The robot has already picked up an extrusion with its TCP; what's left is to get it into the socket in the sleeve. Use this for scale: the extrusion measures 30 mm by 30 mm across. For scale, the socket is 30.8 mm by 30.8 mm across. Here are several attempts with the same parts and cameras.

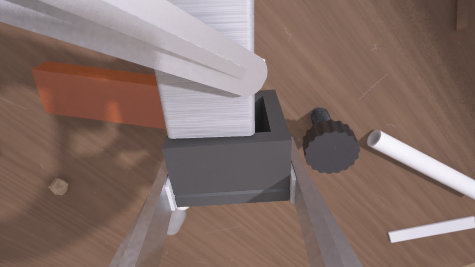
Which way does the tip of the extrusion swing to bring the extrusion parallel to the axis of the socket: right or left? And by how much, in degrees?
Right, 2 degrees
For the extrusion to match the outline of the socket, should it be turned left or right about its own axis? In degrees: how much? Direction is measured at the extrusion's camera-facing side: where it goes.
0 degrees
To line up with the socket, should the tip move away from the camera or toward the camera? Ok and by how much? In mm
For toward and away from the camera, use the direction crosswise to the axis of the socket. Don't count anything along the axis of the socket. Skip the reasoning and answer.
Away, 3 mm
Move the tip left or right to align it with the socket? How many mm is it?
Right, 5 mm
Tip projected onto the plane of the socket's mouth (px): (213, 119)

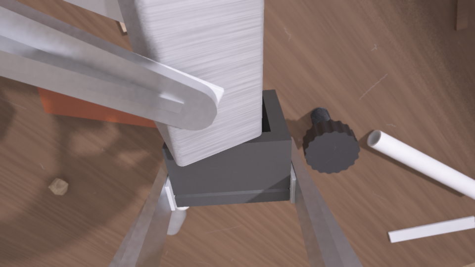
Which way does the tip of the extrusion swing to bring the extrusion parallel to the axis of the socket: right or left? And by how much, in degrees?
Right, 1 degree
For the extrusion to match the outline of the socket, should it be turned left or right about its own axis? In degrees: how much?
Left, 28 degrees
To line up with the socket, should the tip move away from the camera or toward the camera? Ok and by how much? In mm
Away, 12 mm
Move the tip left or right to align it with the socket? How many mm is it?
Right, 9 mm
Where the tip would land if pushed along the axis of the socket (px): (206, 132)
